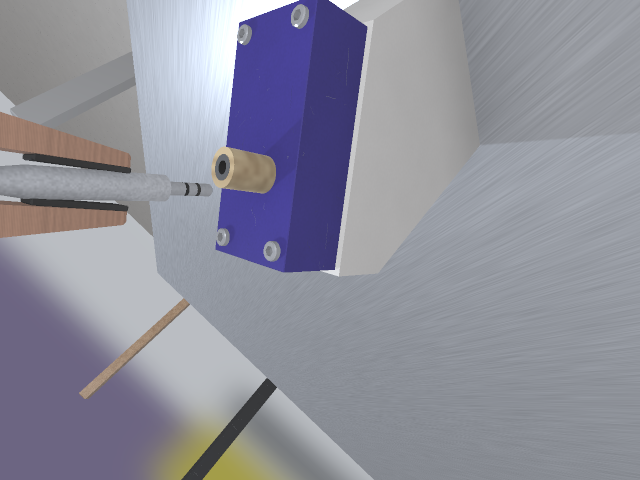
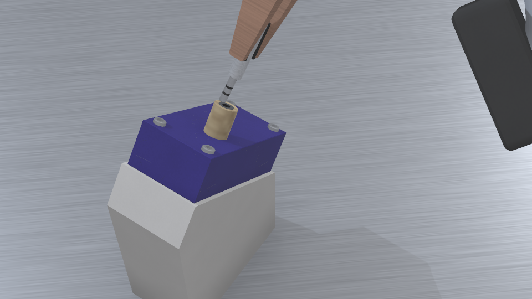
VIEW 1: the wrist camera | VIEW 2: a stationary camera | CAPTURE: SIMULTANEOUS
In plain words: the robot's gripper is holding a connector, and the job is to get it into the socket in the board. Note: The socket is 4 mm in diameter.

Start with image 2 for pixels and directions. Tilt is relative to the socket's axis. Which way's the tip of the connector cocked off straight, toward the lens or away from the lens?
Away

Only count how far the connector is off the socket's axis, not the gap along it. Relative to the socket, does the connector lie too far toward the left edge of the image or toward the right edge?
It lies too far toward the left edge.

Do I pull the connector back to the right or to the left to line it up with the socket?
right

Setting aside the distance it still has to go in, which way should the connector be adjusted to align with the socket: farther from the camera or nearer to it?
Farther

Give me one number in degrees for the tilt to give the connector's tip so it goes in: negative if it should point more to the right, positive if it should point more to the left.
-5°

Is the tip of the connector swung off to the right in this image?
No.
